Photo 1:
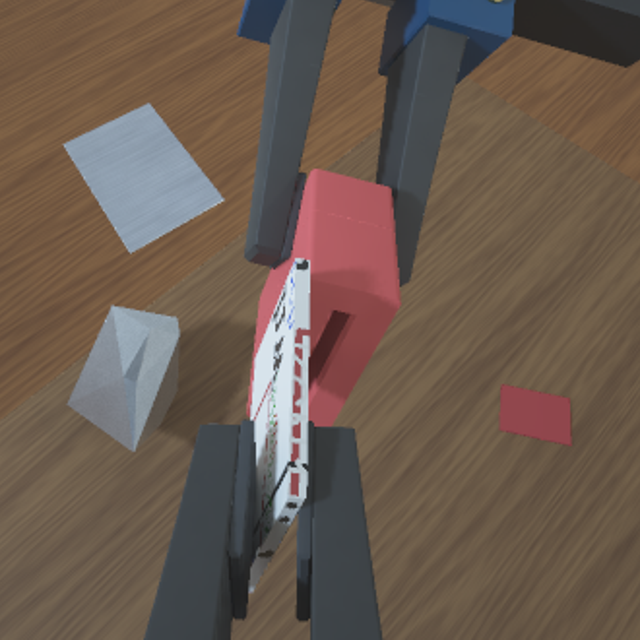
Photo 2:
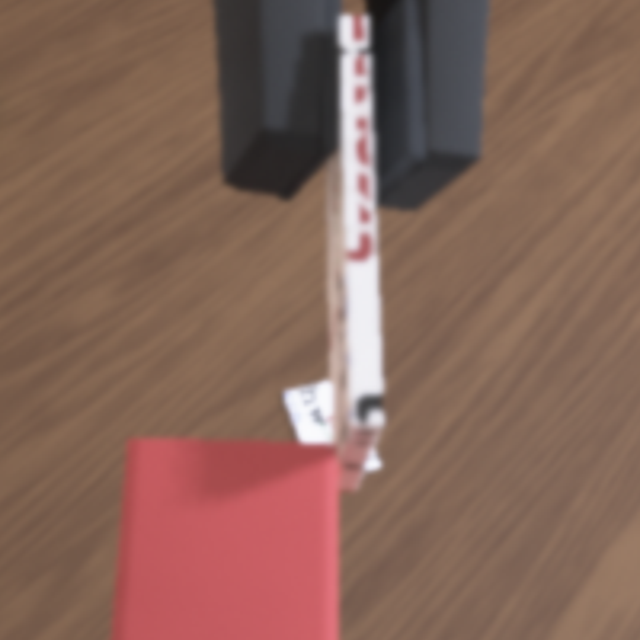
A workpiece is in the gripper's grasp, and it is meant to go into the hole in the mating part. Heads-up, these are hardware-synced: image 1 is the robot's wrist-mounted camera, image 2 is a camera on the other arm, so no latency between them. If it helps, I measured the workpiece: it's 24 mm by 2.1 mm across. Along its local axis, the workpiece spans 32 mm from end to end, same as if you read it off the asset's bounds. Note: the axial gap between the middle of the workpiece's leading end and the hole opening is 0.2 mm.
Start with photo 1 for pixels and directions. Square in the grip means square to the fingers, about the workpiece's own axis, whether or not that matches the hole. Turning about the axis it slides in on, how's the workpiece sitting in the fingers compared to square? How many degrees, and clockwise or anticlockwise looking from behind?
15.3 degrees clockwise
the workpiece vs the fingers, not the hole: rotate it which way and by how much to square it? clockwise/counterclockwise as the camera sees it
counterclockwise, 15.3°
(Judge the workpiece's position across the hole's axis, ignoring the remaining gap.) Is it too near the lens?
Yes
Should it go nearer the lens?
No
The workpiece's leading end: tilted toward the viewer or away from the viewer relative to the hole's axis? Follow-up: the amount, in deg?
Toward, 0.4°
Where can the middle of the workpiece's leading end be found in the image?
(281,310)
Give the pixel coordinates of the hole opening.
(318,362)
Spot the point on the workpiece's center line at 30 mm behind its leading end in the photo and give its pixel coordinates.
(269,529)
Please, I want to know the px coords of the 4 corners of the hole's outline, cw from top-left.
(333,313), (351,317), (304,407), (288,403)
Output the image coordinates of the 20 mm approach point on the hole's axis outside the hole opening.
(314,494)
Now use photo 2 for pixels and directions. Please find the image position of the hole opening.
(239,487)
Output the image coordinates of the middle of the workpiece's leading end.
(355,462)
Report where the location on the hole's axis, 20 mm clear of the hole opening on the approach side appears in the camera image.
(248,257)
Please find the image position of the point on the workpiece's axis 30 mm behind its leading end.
(345,106)
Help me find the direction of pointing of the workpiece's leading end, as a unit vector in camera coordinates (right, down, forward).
[0.00, 0.88, -0.47]
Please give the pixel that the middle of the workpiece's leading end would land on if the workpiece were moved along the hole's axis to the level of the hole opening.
(355,465)
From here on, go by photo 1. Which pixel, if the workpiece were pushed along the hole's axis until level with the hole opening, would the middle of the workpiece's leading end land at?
(281,309)
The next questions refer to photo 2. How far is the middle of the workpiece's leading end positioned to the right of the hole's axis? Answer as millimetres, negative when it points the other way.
9.0
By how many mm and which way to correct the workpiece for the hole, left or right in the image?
9.0 mm left
